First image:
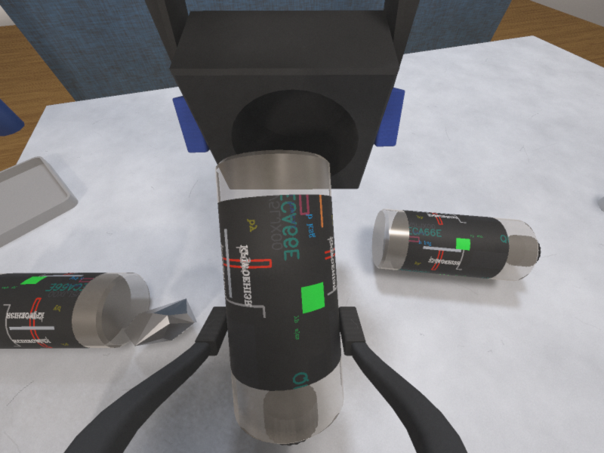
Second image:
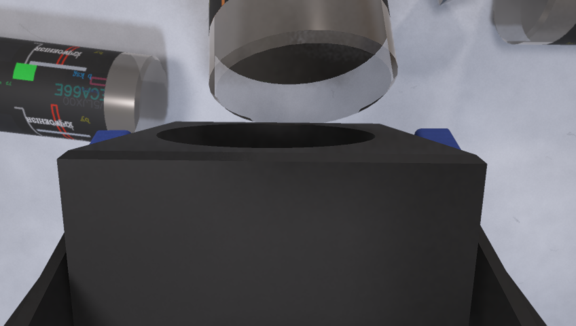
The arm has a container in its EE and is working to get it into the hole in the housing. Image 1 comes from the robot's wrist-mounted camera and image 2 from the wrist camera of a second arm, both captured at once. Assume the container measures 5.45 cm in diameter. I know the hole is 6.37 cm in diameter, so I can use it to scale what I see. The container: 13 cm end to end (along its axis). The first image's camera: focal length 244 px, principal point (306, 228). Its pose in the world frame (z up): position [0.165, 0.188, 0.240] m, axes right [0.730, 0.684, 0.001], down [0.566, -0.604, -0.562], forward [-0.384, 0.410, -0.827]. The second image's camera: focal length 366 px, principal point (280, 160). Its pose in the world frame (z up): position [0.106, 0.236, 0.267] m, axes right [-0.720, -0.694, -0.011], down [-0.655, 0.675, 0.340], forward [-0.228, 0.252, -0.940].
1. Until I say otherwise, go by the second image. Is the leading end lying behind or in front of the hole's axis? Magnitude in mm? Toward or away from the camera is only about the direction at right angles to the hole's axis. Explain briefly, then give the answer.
The second image: leading end at (302, 93), hole at (267, 132)
The first image: leading end at (273, 165), hole at (295, 147)
Let g be the gap along the axis, d the offset away from the second image's camera, and s the offset to the right in the second image
s ≈ 10.5 mm
In the second image it looks 11.4 mm out along the axis: 0.99 g + 0.11 d - 0.01 s = 11.4
In the first image it looks 8.4 mm out along the axis: 0.73 g + 0.68 d + 0.03 s = 8.4
Solving: g = 11.7 mm, d = -0.7 mm
Answer: in front, 0.7 mm
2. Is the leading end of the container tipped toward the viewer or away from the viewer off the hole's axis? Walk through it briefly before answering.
If it were straight, the container would be seen about 90° from end-on
It's seen about 117° from end-on
Its back end leans 117 - 90 = 27° away from the viewer, so its leading end points toward the viewer
Answer: toward
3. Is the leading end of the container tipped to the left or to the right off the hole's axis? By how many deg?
right, 4°
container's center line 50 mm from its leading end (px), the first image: (280, 266)
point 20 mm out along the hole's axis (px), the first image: (294, 179)
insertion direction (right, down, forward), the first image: [-0.01, -0.91, 0.42]
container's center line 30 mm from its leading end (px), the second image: (296, 8)
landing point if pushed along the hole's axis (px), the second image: (301, 132)
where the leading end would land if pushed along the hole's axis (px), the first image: (274, 146)
